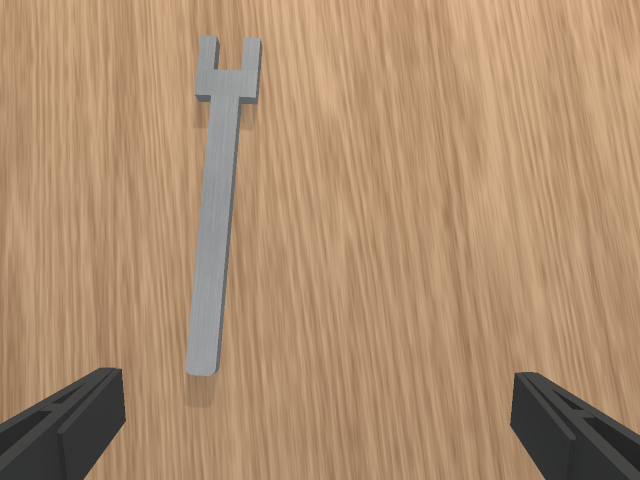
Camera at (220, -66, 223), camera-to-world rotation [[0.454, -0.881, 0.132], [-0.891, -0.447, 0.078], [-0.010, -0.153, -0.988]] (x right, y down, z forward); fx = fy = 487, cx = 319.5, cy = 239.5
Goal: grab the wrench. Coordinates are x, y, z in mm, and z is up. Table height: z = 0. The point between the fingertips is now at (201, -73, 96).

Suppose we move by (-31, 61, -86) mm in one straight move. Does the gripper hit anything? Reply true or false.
false

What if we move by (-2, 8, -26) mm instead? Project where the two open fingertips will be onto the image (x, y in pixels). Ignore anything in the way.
(132, 374) and (451, 378)

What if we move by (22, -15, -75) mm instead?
(258, 332) and (498, 335)

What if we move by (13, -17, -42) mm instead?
(235, 364) and (525, 367)
